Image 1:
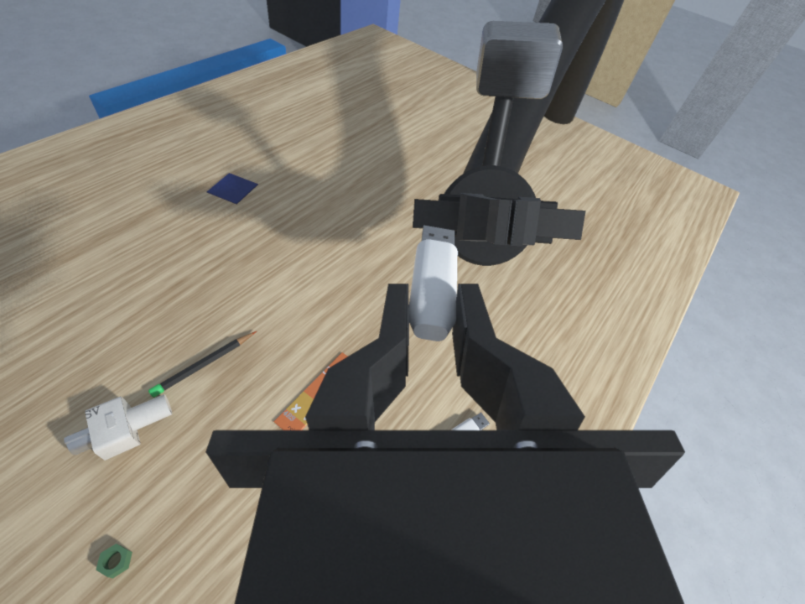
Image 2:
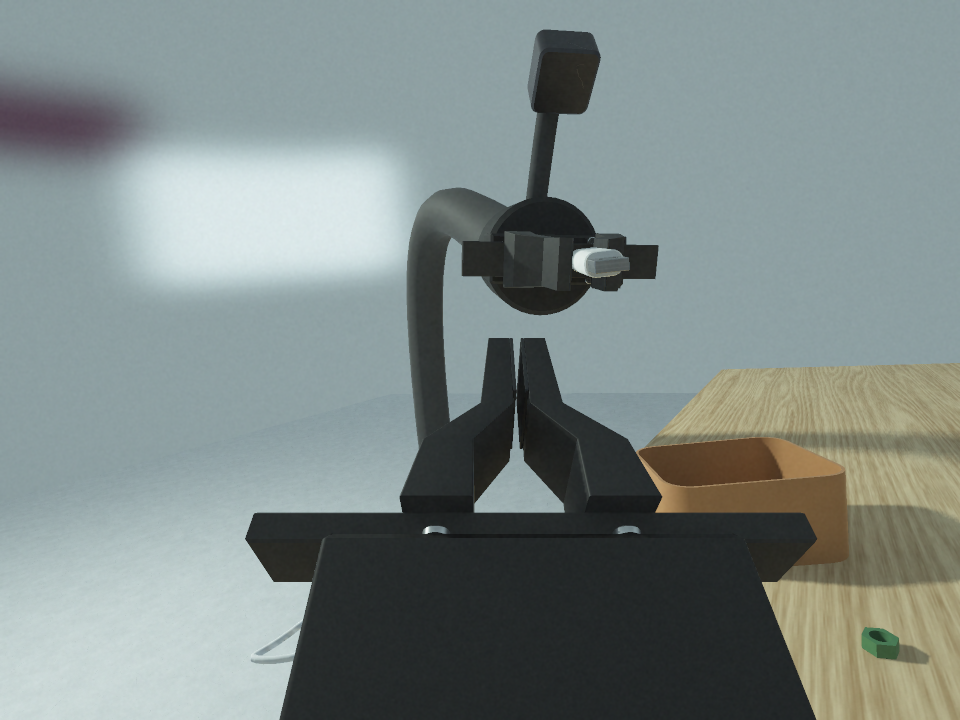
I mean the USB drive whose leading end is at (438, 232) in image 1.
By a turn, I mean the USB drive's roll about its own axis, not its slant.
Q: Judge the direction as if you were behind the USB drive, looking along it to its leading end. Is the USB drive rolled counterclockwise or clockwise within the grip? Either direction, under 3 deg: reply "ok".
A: Clockwise
